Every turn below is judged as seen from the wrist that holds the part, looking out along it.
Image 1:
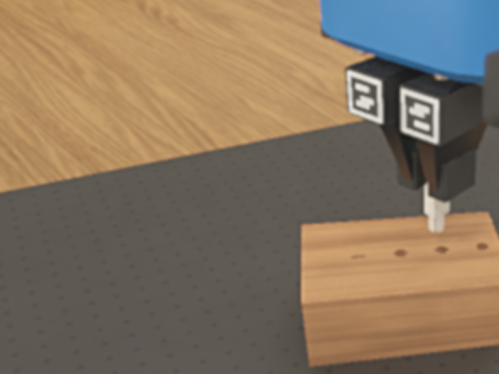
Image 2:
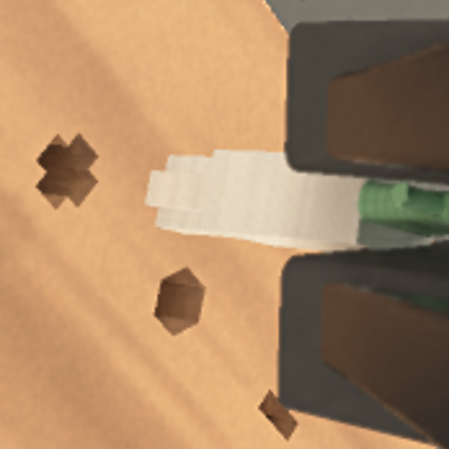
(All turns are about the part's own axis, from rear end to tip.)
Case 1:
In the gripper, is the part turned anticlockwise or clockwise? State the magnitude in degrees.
clockwise, 12°

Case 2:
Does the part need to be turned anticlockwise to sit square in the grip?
yes
